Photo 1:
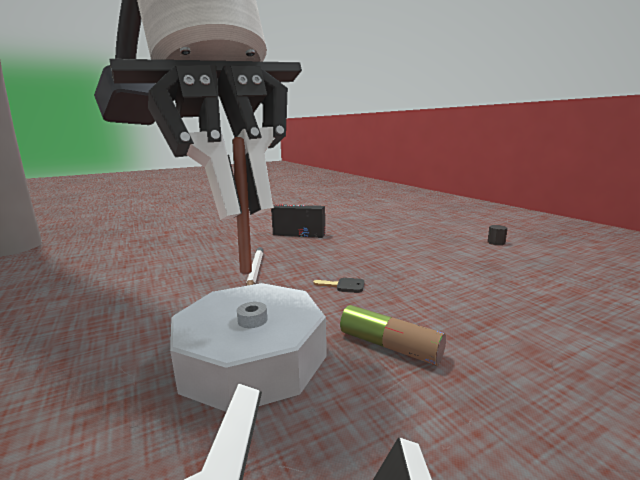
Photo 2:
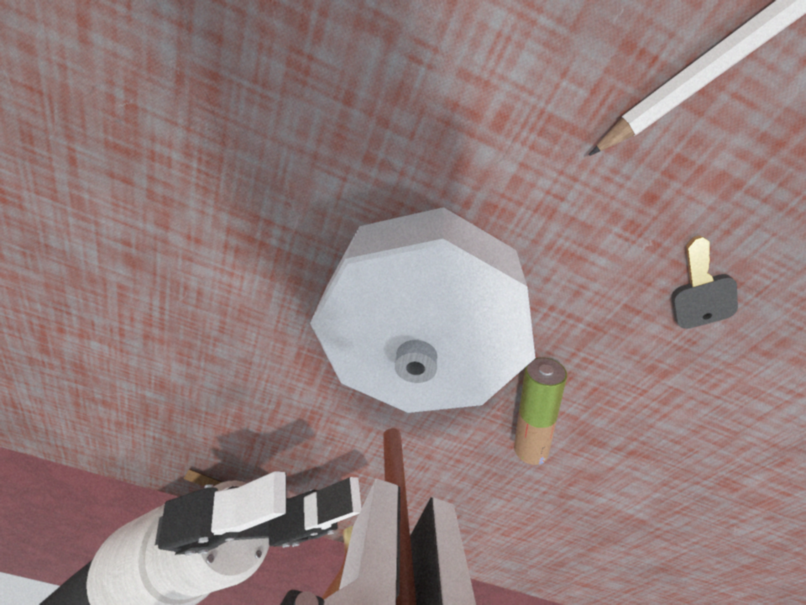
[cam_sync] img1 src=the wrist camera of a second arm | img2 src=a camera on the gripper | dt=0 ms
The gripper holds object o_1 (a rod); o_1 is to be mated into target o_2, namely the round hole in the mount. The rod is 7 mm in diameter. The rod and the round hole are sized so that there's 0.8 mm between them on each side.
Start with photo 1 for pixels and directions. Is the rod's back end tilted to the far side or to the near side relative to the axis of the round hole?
Far side
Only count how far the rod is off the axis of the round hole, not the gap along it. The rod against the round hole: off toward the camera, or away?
toward the camera
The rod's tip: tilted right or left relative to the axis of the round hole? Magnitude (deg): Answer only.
Left, 2°
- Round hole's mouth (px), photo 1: x=251, y=308
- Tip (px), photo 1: x=246, y=273
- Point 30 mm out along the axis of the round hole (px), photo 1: x=247, y=264
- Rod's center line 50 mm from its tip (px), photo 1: x=241, y=186
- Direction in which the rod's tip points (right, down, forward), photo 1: [0.04, 1.00, 0.08]
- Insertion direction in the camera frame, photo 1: [0.02, 0.95, 0.31]
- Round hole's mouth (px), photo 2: x=415, y=368
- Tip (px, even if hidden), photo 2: x=391, y=432
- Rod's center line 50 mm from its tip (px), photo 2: x=400, y=568
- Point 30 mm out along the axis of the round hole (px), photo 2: x=410, y=426
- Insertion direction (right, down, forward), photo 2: [0.09, -0.58, 0.81]
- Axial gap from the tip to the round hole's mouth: 28 mm
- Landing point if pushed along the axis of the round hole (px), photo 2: x=399, y=379
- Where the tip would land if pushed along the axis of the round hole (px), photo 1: x=250, y=317
